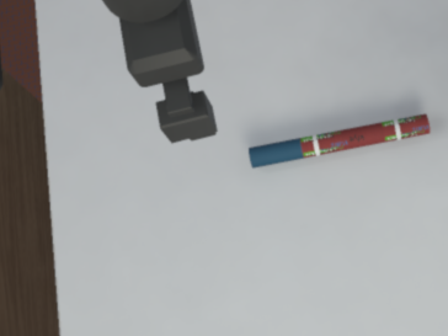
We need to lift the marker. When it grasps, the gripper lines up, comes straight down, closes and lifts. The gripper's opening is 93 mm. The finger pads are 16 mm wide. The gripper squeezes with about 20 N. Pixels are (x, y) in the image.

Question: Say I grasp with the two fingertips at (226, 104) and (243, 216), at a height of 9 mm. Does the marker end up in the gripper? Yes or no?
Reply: No
